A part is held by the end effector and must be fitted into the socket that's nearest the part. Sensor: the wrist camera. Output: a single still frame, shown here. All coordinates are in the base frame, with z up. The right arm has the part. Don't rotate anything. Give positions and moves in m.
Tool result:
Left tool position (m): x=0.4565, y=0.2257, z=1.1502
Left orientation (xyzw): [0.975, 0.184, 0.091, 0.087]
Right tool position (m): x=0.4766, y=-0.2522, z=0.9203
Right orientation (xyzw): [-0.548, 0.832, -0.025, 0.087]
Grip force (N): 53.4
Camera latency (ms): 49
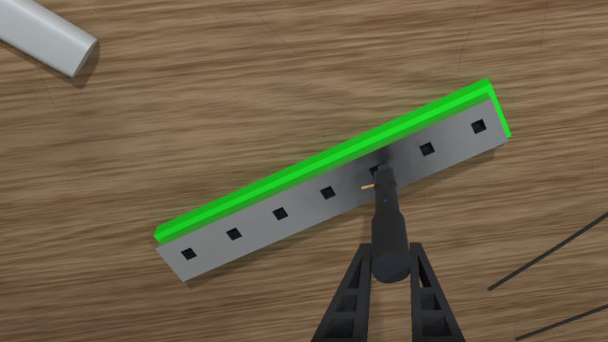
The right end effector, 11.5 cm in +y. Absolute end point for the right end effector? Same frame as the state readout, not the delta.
x=0.4766, y=-0.1372, z=0.9203

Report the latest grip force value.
53.4 N
